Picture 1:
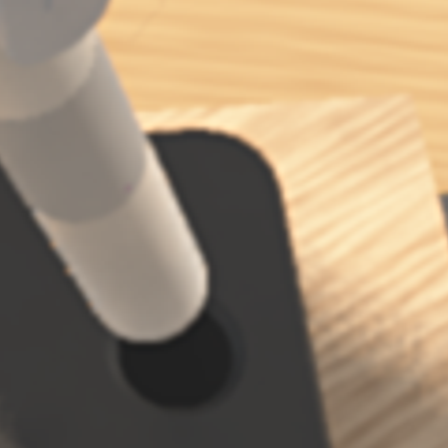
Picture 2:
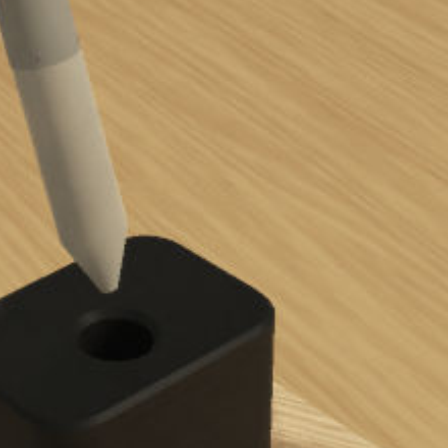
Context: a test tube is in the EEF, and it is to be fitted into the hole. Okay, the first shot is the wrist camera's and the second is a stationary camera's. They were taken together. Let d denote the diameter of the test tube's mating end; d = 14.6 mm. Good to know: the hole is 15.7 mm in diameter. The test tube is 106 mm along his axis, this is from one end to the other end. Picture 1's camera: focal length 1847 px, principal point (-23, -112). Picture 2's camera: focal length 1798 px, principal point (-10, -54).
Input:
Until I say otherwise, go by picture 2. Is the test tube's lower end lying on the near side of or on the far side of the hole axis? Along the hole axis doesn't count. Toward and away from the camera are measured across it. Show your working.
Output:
Picture 2: tip at (109, 288), hole at (115, 333)
Picture 1: tip at (166, 317), hole at (175, 349)
Let g be the gap along the axis, d the offset away from picture 2's camera, and s the offset to the right in picture 2
s ≈ -1.3 mm
In picture 2 it looks 9.2 mm out along the axis: 0.81 g + 0.58 d = 9.2
In picture 1 it looks -1.9 mm across the axis (right is positive): -0.9 d + 0.43 s = -1.9
Solving: g = 10.3 mm, d = 1.5 mm
Answer: far side

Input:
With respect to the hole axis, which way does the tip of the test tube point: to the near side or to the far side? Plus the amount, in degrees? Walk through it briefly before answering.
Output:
If it were straight, the test tube would be seen about 56° from end-on
It's seen about 64° from end-on
Its top leans 64 - 56 = 8° to the far side, so its tip points to the near side
Answer: 8° to the near side

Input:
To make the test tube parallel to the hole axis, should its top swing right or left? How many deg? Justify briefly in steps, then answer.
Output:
Tip at (109, 288)
50 mm back along its center line: (48, 67)
If it were straight, that would be at (106, 74)
The difference has a component of 58.5 px left
At about 5.04 px/mm, that's 58.5 / 5.04 = 11.6 mm
Its top leans asin(11.6 / 50) = 13° that way, so its tip points right
Answer: 13° right
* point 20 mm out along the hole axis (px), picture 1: (186, 281)
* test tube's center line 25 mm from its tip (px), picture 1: (129, 249)
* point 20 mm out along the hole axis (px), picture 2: (115, 252)
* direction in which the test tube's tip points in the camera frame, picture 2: [0.26, 0.93, 0.25]
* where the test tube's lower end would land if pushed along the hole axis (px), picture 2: (109, 329)
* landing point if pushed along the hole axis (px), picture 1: (161, 350)
